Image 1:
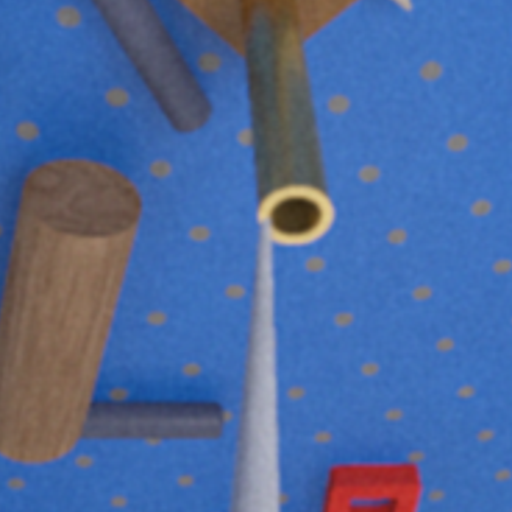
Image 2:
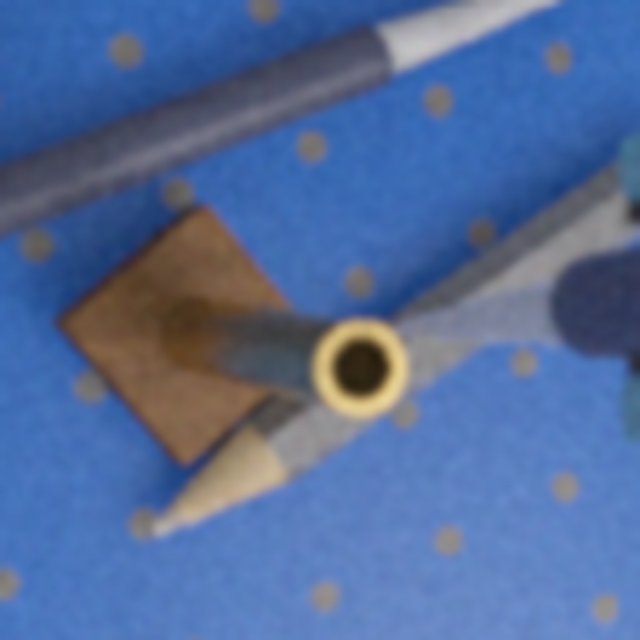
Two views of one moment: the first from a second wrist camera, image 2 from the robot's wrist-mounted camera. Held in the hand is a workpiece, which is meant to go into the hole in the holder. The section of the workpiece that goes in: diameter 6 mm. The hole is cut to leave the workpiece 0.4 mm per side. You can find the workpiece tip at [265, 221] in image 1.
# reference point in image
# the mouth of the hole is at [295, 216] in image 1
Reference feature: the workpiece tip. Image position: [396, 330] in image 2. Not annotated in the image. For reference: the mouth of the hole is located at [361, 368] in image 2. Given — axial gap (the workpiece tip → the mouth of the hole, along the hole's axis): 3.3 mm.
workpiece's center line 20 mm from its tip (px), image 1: [260, 359]
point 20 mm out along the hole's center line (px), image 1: [310, 336]
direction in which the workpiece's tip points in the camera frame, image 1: [0.00, -0.69, 0.73]
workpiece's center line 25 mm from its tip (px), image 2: [477, 320]
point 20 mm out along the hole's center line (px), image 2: [440, 384]
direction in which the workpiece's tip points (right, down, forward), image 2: [-0.41, 0.00, 0.91]
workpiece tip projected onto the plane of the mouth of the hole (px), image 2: [383, 328]
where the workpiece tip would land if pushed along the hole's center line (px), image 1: [263, 204]
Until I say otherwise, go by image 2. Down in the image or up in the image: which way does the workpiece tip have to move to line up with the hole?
down
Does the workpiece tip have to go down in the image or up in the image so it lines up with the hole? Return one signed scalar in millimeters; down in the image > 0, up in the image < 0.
4.3
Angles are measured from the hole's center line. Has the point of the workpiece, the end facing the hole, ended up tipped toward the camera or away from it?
Away from it
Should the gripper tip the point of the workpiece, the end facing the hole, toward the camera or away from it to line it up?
Toward the camera
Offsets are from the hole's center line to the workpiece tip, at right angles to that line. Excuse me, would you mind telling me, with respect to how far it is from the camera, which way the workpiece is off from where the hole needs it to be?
Too far from the camera
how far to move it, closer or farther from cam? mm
closer, 1.6 mm
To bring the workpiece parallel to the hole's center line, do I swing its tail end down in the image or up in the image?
down
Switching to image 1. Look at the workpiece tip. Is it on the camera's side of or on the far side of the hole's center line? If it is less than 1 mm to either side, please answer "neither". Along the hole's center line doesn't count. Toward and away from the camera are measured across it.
camera's side
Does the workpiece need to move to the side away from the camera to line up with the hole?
Yes
